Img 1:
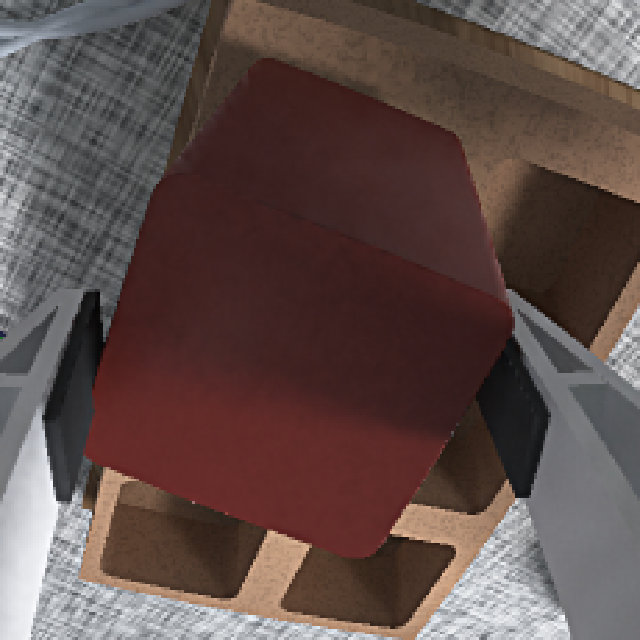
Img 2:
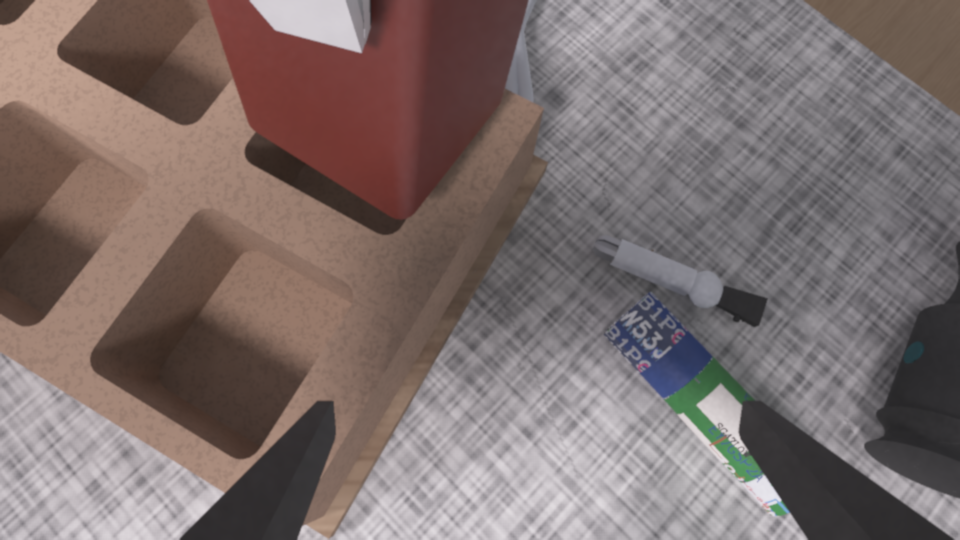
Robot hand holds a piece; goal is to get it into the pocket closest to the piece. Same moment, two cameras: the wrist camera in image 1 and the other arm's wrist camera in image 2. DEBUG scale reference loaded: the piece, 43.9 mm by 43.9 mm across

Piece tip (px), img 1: [322, 192]
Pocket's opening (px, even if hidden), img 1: [311, 195]
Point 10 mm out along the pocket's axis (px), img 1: [313, 215]
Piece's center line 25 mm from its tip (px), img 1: [312, 240]
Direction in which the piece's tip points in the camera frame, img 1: [0.16, -0.47, 0.87]
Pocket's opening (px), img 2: [362, 126]
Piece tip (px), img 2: [380, 108]
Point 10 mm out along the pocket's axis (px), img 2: [356, 105]
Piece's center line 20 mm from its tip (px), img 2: [379, 46]
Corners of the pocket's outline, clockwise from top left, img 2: [336, 23], [483, 98], [392, 241], [237, 156]
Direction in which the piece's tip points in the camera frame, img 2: [-0.14, 0.38, 0.91]
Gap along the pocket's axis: 13.6 mm
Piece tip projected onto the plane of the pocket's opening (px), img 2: [387, 136]
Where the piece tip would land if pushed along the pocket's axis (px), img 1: [318, 166]

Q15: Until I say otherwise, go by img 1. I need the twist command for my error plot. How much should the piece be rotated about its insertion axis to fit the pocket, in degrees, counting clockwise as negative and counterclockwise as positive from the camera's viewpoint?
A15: 3°

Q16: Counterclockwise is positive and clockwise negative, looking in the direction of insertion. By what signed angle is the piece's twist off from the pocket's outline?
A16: -3°

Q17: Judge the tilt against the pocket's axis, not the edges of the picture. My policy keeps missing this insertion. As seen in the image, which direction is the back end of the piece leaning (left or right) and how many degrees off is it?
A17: Left, 7 degrees

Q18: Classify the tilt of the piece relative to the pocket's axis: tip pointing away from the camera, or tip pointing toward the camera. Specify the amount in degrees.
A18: 7° away

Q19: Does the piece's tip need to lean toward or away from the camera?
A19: It needs to lean toward the camera.

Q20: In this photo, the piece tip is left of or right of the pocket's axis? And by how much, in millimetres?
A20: 2.3 mm right

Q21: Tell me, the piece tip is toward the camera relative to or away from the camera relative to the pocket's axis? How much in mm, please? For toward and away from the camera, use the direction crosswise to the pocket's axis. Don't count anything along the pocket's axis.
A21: 6.5 mm toward

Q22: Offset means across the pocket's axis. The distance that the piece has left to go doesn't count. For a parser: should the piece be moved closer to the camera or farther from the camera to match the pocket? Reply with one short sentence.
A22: It should be moved farther from the camera.

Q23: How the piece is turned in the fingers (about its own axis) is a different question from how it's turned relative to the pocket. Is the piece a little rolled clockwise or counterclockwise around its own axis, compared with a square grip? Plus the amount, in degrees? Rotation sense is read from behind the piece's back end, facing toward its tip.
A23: 19° clockwise

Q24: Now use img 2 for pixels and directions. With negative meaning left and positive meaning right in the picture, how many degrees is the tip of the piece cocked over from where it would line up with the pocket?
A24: -8°

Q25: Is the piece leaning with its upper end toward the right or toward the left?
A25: Its upper end is leaning toward the right.
